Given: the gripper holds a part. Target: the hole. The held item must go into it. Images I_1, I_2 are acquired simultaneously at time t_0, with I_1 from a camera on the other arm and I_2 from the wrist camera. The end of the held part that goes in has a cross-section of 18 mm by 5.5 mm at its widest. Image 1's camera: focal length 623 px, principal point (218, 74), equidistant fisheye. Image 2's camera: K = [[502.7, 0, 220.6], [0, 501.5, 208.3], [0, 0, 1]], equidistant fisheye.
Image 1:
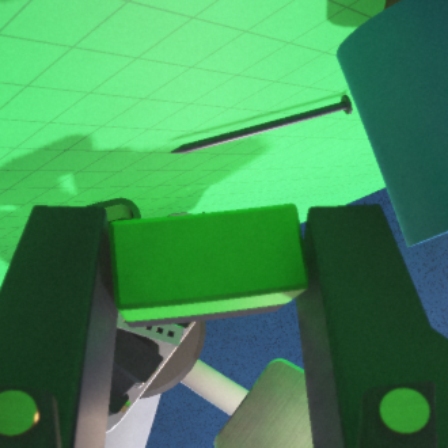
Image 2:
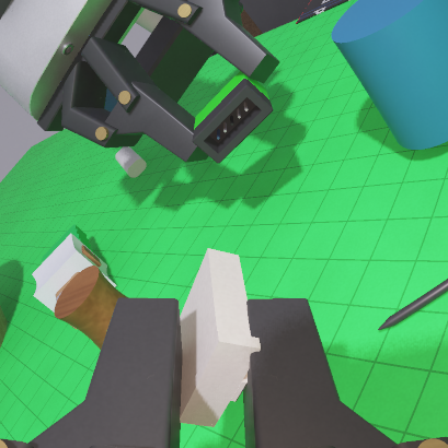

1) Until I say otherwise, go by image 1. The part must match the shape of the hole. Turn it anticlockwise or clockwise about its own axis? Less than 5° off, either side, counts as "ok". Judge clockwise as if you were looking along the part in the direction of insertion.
clockwise
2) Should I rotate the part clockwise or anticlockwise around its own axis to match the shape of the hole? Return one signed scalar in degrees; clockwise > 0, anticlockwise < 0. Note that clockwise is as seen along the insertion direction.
24
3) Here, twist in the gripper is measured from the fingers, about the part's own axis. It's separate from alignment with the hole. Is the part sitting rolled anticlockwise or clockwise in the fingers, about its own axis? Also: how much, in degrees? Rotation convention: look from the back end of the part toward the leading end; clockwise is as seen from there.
19° clockwise
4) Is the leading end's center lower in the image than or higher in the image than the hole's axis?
lower
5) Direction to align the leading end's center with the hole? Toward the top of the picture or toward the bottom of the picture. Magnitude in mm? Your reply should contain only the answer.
0.6 mm up
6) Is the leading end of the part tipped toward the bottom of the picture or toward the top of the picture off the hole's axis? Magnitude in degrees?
6° down
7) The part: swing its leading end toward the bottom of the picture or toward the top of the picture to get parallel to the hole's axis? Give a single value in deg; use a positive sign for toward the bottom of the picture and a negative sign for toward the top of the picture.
-6
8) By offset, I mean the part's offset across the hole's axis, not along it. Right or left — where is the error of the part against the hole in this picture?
Left
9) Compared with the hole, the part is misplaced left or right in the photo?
Left
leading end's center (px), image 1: (148, 327)
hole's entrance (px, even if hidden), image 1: (199, 286)
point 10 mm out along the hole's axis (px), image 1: (196, 295)
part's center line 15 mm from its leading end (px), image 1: (150, 326)
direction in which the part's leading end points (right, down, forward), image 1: [0.08, -0.38, -0.92]
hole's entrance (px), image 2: (232, 125)
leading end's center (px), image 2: (206, 289)
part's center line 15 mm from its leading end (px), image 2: (212, 352)
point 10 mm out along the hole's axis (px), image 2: (233, 137)
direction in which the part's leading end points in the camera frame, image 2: [-0.09, -0.52, 0.85]
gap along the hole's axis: 68.0 mm
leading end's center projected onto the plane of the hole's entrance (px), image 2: (211, 150)
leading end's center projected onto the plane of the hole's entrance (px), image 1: (136, 288)
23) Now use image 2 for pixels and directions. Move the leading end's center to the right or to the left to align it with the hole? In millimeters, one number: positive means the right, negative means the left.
6.3
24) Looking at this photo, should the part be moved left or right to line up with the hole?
It should be moved right.
